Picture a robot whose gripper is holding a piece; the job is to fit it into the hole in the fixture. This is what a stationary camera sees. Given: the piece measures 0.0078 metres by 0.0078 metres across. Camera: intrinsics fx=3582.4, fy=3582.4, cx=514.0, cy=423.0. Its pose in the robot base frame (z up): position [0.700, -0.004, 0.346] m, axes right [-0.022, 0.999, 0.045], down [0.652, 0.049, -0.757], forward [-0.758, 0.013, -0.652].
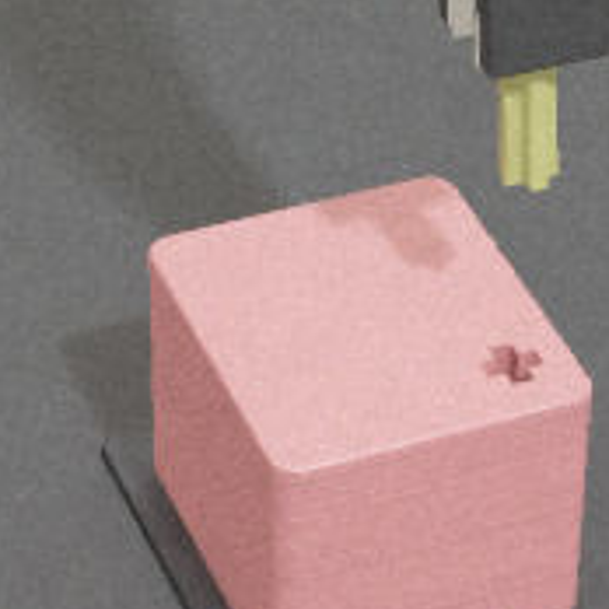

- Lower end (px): [528, 176]
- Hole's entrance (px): [511, 363]
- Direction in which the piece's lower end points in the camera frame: [0.02, 0.81, 0.59]
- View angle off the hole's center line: 50°
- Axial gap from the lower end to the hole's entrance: 34 mm
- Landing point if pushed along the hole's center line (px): [517, 362]
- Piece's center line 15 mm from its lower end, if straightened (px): [533, 89]
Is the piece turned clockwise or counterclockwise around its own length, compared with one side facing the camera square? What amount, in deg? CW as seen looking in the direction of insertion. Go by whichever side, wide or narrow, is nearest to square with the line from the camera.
Counterclockwise, 22°
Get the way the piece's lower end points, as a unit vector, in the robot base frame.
[0.08, 0.06, -0.99]
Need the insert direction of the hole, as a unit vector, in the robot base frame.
[0.00, 0.00, -1.00]
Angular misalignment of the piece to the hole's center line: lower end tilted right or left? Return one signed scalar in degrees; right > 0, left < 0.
+4
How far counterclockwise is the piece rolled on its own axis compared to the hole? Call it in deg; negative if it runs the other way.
-2
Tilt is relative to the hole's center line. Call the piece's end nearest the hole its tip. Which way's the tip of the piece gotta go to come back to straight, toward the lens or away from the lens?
Away
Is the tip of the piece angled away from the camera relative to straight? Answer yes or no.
no
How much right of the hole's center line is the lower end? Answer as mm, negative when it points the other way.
+1
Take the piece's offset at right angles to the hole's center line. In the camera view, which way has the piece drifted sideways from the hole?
To the right
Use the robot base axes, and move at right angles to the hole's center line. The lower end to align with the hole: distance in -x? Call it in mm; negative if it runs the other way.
0
